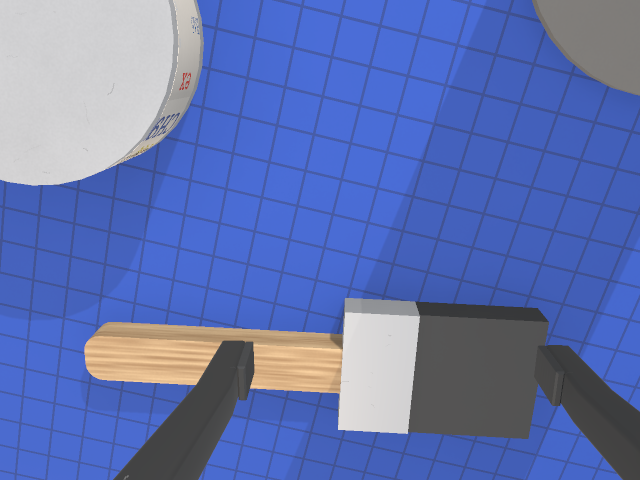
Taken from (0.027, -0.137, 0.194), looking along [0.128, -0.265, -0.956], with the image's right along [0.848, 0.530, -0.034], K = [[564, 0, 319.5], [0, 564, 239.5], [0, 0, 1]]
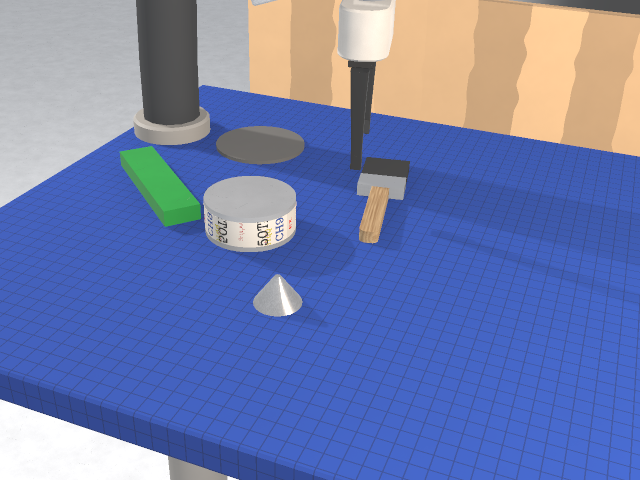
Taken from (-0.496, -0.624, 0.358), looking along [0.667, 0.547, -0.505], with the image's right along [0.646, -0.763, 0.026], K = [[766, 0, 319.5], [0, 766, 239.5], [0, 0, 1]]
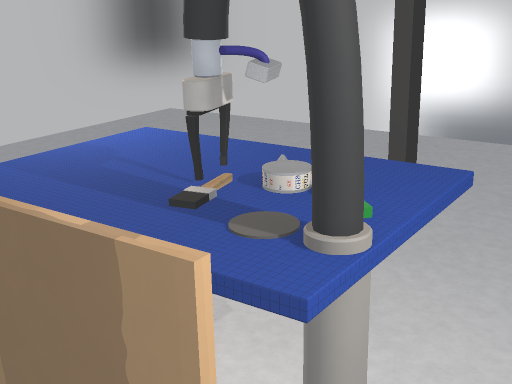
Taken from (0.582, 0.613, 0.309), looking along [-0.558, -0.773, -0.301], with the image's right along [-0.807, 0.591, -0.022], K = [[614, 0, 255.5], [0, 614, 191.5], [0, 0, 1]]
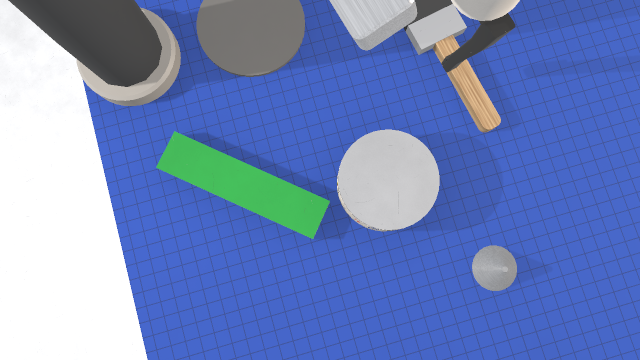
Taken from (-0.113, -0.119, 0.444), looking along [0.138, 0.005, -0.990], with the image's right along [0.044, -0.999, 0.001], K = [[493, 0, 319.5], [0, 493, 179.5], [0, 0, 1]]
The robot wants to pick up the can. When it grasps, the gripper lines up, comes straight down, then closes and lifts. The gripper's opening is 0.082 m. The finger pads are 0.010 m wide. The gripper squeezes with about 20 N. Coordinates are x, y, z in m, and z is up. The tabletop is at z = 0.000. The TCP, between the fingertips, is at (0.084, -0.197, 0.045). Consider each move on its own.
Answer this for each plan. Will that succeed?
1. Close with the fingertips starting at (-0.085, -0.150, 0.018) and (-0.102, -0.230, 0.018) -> No
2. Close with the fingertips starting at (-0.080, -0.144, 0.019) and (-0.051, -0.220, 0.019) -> No
